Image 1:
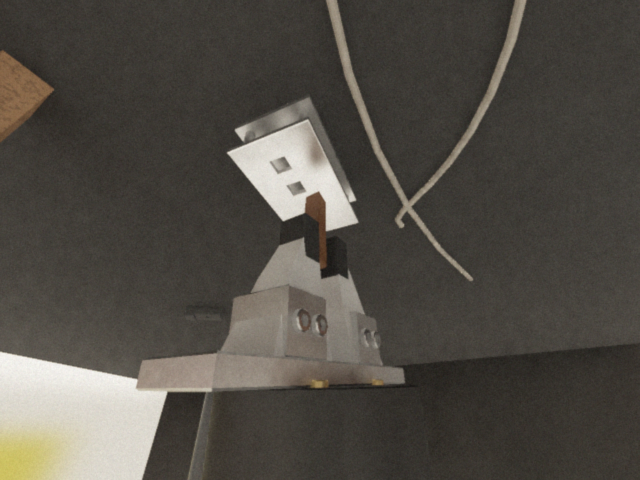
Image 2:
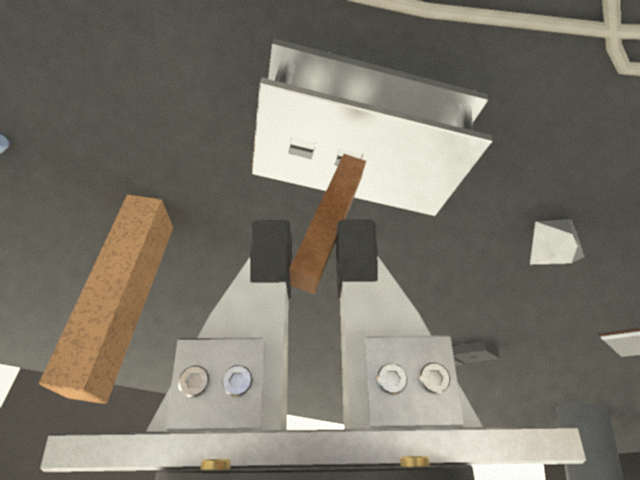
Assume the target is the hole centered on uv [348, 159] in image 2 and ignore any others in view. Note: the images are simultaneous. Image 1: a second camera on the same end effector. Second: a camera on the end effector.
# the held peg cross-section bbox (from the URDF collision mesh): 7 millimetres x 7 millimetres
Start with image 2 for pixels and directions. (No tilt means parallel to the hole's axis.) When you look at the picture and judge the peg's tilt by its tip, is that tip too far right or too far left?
The tip is too far right.
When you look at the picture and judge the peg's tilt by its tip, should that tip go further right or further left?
The tip should go further left.
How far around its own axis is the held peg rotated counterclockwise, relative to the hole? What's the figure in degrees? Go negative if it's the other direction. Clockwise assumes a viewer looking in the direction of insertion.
6
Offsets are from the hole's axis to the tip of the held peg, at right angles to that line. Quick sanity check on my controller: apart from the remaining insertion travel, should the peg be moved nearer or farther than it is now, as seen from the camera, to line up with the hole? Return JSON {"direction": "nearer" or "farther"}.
{"direction": "farther"}
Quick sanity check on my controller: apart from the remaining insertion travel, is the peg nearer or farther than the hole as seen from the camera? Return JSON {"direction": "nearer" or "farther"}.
{"direction": "nearer"}
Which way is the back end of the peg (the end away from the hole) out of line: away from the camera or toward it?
Toward it
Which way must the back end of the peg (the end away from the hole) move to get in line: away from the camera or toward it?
Away from the camera
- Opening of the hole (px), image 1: [296, 188]
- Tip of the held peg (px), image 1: [316, 199]
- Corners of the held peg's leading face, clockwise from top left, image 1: [305, 196], [318, 190], [326, 202], [313, 207]
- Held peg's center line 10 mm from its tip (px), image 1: [315, 211]
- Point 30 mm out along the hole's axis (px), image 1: [293, 235]
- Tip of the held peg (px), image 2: [352, 165]
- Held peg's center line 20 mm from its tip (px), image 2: [332, 213]
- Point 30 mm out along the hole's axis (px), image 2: [339, 235]
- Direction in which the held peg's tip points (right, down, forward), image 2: [0.32, -0.74, 0.59]
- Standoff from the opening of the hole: 12.5 mm
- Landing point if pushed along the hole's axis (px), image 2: [356, 135]
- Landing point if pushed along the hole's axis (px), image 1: [316, 181]
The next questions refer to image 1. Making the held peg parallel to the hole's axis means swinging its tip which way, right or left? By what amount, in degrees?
2° left
